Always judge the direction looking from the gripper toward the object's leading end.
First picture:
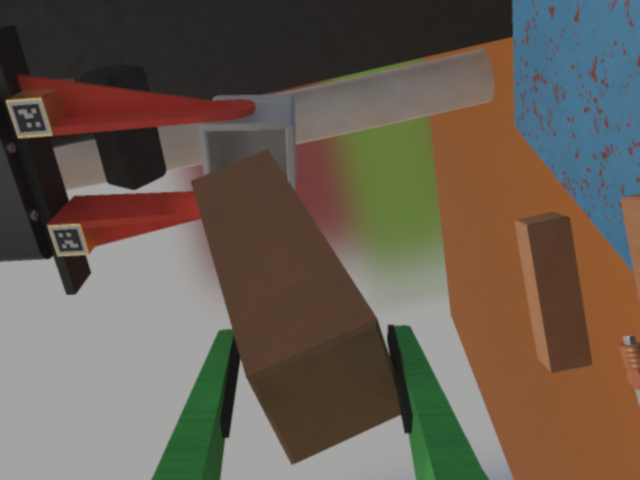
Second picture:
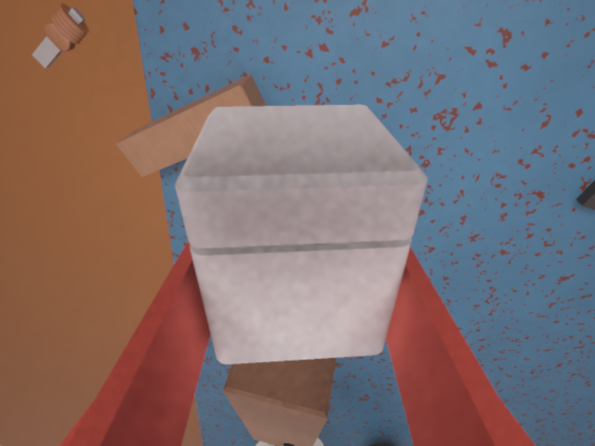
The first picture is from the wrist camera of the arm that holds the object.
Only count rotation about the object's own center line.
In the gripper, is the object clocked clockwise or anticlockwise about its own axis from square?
anticlockwise
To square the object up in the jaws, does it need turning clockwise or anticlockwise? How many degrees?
clockwise, 17°
